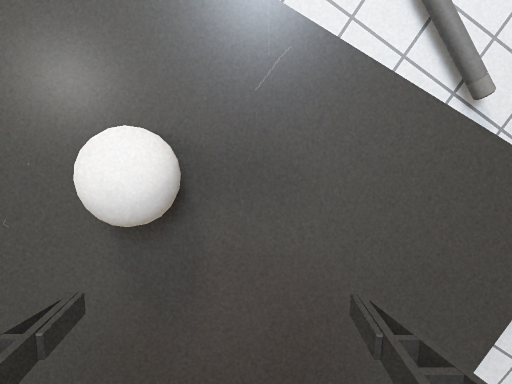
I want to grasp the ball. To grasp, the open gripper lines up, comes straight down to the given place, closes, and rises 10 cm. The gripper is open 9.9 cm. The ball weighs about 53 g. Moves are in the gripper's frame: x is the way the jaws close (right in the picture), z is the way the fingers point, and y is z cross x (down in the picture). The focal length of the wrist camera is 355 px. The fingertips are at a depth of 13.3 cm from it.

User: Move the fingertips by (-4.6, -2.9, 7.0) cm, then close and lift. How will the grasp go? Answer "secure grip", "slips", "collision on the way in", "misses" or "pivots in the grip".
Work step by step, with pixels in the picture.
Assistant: Open fingertips: (53, 191) and (234, 193)
Their height above the table: 3.1 cm
Way in: clear.
The fingers overlap it by 2.4 cm from their tips.
Width at the pads: 5.3 cm
Once gripped, the pads press on it about 15° from head-on.
Weight: about 53 g
Center of mass: (129, 176), 0.8 cm horizontally from the middle of where it's gripped
The pads can hold that.
Answer: secure grip
